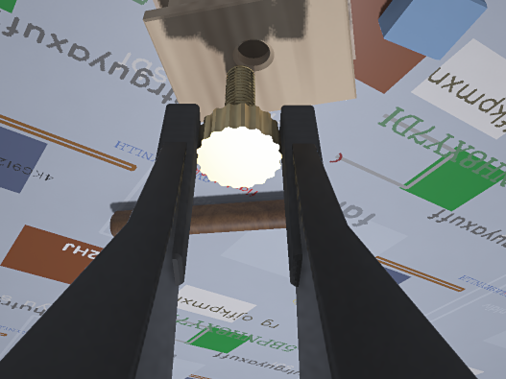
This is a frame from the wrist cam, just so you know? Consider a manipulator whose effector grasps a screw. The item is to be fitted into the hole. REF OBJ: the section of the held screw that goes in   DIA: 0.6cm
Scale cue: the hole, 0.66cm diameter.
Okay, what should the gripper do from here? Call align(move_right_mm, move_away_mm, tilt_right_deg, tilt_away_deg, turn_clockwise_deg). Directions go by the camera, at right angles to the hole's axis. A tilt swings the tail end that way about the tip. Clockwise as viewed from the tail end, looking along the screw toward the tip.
align(2.6, -5.1, 0, 5, 0)
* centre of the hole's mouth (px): (253, 55)
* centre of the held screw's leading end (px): (240, 76)
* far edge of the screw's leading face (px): (240, 87)
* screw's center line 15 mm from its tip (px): (239, 124)
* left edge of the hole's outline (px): (236, 55)
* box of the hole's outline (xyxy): [236, 42, 270, 68]
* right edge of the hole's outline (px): (270, 55)
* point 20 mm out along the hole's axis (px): (254, 129)
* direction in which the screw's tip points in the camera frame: [0.00, -0.61, 0.79]
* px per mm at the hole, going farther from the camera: 4.0
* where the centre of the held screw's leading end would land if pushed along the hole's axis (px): (240, 75)
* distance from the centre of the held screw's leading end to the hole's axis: 5.7 mm
